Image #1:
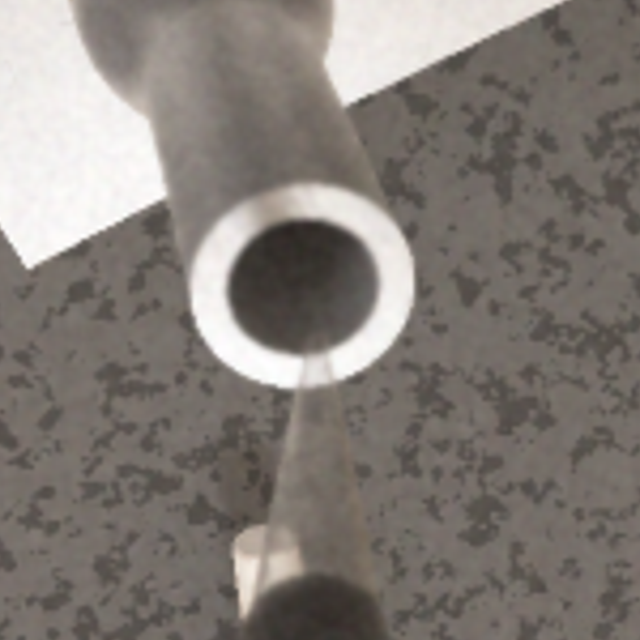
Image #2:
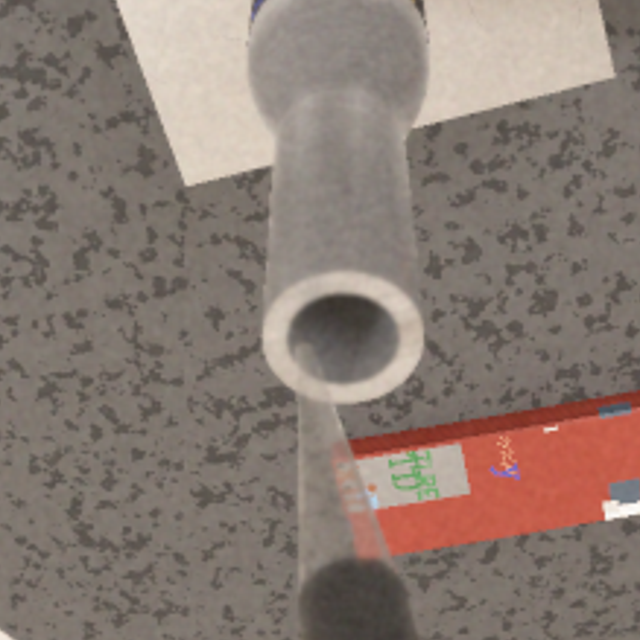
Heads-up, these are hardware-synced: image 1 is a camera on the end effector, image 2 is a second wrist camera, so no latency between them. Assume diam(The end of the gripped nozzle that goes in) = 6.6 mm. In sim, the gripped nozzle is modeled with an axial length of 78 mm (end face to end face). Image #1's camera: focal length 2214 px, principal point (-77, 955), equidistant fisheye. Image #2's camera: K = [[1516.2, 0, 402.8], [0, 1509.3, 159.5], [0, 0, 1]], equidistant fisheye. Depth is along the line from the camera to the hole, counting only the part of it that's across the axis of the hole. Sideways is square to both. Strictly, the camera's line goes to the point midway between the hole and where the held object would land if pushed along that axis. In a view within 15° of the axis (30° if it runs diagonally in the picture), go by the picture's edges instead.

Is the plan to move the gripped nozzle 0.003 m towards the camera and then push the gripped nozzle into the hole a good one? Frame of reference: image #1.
No. Swing the gripped nozzle's tail end 7° right and 6° away from the camera, pivoting on its tip. Then make that move, and guide it straight in.
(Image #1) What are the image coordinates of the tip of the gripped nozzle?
(317, 342)
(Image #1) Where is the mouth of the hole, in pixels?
(303, 288)
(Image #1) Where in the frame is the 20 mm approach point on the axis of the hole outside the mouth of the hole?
(356, 449)
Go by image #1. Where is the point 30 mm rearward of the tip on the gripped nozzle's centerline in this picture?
(315, 578)
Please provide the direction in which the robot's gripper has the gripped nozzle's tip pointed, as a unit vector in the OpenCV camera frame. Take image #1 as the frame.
[0.15, -0.63, 0.76]
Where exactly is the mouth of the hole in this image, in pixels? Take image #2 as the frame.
(343, 339)
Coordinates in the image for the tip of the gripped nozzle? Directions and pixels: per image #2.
(304, 348)
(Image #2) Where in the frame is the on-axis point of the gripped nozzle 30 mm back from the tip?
(342, 551)
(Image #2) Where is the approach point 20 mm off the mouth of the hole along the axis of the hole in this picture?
(346, 491)
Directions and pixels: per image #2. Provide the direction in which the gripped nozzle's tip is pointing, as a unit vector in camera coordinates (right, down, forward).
[-0.14, -0.35, 0.93]
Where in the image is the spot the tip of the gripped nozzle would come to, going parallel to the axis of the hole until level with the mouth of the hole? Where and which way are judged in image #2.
(304, 340)
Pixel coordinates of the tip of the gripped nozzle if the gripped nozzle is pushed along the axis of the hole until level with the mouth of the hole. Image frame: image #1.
(314, 333)
